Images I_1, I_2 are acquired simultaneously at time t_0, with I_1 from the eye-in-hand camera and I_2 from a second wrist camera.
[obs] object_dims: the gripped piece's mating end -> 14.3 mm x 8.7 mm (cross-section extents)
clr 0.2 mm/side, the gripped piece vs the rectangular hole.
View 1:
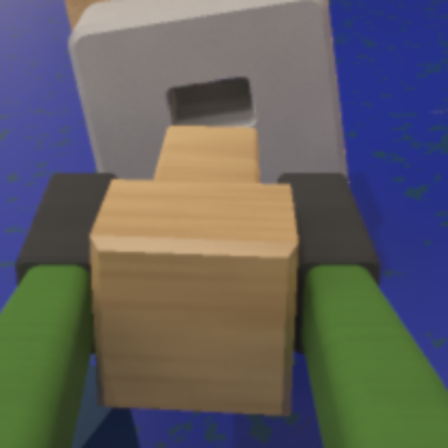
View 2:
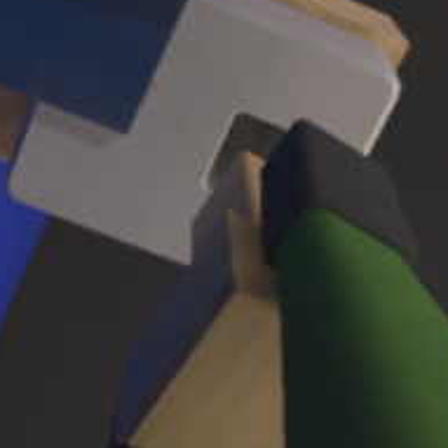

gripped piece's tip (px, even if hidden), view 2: (239, 199)
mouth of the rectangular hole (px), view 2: (244, 160)
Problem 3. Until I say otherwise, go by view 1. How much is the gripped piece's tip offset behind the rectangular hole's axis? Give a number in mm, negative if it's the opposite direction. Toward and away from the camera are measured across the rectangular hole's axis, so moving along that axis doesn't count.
1
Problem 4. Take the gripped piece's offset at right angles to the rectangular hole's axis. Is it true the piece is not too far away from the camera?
No
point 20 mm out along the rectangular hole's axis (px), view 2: (243, 219)
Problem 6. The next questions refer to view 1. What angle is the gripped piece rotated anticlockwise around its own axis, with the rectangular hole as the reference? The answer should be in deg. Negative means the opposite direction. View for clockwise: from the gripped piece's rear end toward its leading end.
-9.5
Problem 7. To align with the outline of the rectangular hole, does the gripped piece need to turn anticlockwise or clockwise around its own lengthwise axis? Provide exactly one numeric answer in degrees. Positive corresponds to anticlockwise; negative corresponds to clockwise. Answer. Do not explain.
9.5
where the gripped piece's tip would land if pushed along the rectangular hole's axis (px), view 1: (210, 111)
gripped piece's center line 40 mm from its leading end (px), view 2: (263, 380)
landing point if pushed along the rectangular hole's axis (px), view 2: (241, 157)
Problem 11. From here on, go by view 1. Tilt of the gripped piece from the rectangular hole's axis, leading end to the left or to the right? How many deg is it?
right, 3.6 deg
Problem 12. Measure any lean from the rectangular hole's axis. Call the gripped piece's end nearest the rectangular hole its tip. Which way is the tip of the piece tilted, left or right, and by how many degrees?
Right, 3.6 degrees
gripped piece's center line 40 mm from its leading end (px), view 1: (195, 308)
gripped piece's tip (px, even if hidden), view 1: (212, 149)
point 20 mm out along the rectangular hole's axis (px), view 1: (213, 159)
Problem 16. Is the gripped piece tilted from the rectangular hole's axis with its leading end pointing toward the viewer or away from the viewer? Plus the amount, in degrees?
away, 2.7 deg
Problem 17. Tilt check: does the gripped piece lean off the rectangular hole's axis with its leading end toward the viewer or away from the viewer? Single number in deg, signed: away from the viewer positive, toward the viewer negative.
2.7
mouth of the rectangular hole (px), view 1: (211, 107)
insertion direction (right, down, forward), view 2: [0.00, -0.31, 0.95]
